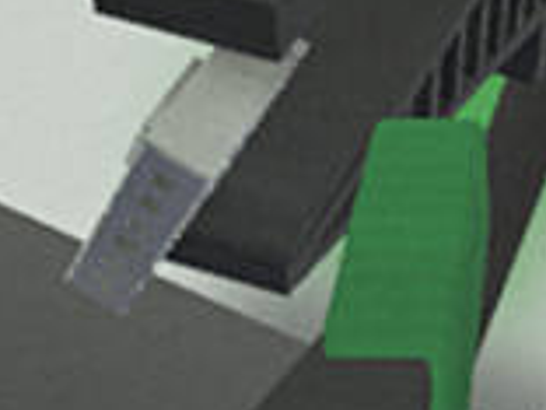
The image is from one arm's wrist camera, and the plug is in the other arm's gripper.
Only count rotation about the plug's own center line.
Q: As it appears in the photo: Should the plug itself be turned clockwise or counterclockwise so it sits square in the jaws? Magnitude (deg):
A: 26 deg counterclockwise
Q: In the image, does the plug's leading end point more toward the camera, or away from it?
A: toward
